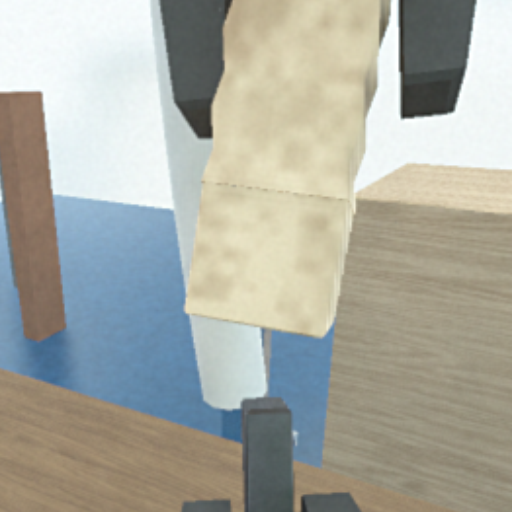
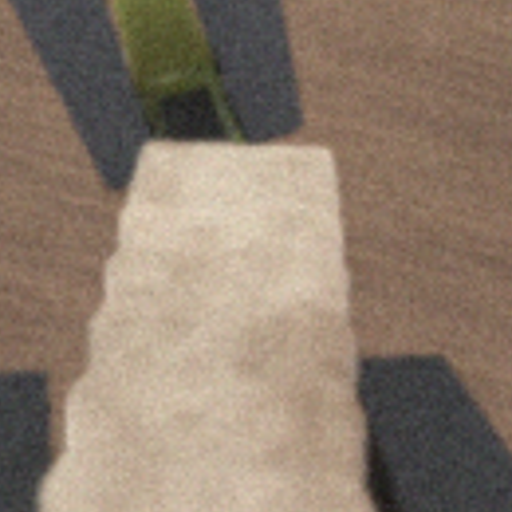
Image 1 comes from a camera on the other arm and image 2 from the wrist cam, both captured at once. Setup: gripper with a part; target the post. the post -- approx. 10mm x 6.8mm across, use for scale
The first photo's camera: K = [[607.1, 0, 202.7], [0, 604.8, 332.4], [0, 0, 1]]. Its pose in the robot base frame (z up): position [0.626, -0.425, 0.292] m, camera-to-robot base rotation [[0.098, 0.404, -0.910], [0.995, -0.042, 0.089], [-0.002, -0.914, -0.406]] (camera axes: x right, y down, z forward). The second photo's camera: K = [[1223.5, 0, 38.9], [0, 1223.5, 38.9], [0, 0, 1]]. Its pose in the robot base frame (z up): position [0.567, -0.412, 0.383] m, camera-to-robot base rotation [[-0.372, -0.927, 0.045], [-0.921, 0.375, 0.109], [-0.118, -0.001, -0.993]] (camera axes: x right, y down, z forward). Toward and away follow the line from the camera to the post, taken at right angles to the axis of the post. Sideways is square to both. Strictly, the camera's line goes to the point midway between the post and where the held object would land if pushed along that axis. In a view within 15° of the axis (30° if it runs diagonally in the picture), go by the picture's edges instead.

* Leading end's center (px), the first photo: (264, 318)
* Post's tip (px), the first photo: (265, 402)
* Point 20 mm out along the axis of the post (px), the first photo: (261, 270)
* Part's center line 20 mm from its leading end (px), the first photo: (287, 178)
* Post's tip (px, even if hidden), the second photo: (223, 214)
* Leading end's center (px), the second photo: (235, 245)
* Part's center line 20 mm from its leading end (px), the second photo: (227, 348)
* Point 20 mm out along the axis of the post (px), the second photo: (255, 306)
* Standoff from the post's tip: 13 mm
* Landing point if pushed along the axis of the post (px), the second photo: (215, 189)
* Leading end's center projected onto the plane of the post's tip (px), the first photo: (267, 406)

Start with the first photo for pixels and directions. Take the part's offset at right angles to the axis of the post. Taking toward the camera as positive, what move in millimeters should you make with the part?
-3 mm

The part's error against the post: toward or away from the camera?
Toward

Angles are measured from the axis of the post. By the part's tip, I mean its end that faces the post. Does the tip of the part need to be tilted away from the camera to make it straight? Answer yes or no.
no

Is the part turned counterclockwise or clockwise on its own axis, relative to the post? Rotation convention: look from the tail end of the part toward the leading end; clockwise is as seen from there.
Clockwise

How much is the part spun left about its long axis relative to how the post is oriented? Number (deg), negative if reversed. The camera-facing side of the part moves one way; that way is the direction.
16

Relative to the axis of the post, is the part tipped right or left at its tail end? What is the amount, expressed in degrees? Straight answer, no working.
11 degrees right

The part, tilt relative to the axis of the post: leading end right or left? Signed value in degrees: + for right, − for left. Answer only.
-11
